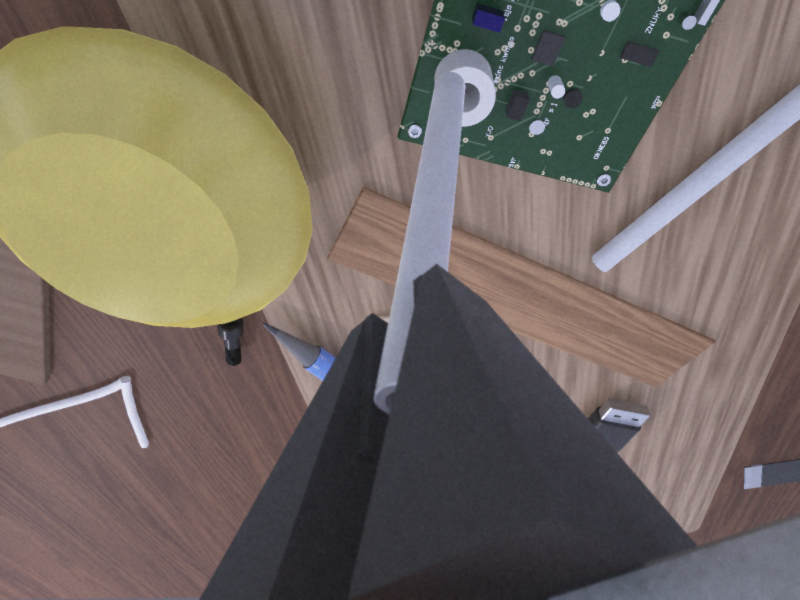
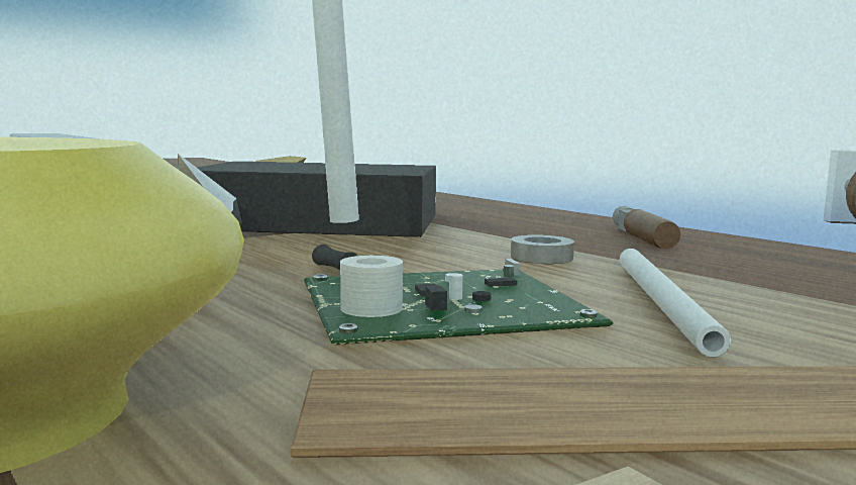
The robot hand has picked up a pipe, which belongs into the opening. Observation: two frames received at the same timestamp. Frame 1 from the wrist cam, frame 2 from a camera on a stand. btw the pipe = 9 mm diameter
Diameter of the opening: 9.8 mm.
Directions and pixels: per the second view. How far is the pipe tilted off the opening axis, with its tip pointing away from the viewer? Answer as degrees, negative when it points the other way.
2

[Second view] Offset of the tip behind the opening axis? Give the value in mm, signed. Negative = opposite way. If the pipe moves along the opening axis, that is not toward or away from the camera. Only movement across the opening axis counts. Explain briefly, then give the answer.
The second view: tip at (344, 220), opening at (371, 261)
The first view: tip at (449, 87), opening at (464, 97)
Let g be the gap along the axis, d the offset away from the second view's camera, and s the offset to the right in the second view
s ≈ -8.4 mm
In the second view it looks 12.9 mm out along the axis: 0.98 g + 0.2 d = 12.9
In the first view it looks -3.5 mm out along the axis: 0.4 g - 0.76 d + 0.51 s = -3.5
Solving: g = 12.1 mm, d = 5.3 mm
Final answer: 5.3
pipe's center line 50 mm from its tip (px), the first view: (437, 176)
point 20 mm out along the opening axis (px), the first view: (467, 126)
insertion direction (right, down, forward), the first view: [0.04, -0.69, 0.73]
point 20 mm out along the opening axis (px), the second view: (371, 197)
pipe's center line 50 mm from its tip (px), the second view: (331, 56)
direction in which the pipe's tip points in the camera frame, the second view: [0.05, 0.98, 0.21]
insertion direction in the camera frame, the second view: [-0.02, 0.99, 0.17]
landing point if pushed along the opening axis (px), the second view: (344, 258)
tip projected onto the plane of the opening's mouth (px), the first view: (449, 71)
